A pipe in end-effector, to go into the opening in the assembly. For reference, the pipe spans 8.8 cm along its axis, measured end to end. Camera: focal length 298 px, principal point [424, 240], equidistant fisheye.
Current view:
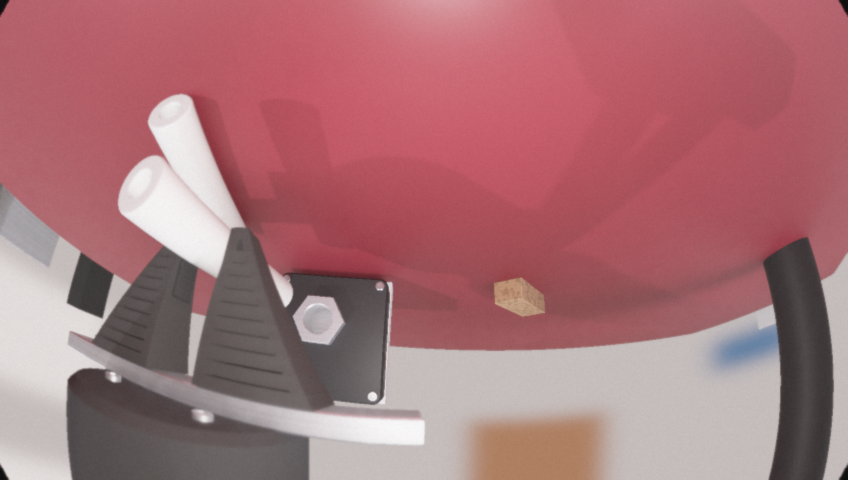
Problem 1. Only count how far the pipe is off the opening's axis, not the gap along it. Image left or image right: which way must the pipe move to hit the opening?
Image right

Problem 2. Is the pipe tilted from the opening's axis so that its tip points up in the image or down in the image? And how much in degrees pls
up, 2°

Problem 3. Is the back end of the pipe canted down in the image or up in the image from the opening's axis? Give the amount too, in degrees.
down, 2°
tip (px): [277, 293]
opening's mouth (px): [317, 318]
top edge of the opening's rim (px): [318, 304]
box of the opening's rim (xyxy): [303, 304, 331, 333]
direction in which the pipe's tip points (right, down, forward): [-0.07, 0.41, 0.91]
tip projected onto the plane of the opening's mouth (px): [311, 317]
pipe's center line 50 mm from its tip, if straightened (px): [219, 246]
